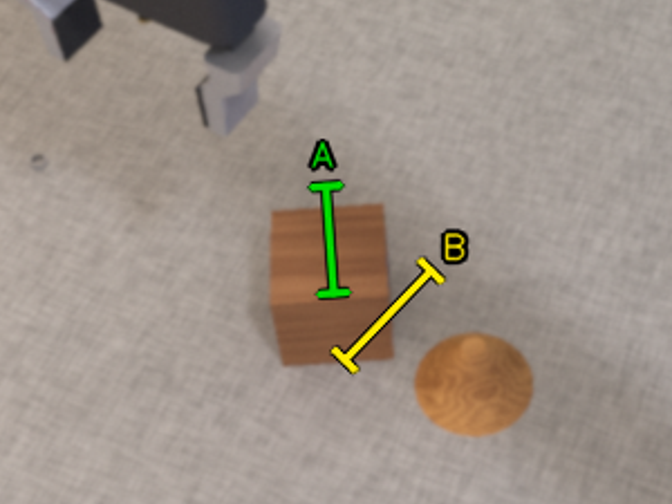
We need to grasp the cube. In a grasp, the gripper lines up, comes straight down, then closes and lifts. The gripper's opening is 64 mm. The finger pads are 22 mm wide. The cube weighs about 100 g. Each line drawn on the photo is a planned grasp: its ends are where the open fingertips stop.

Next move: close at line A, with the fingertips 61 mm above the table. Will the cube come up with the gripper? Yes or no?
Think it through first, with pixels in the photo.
Open fingertips: (325, 186) and (333, 293)
Way in: clear.
Between the pads: nothing. They close 5 mm short of it.
Answer: No
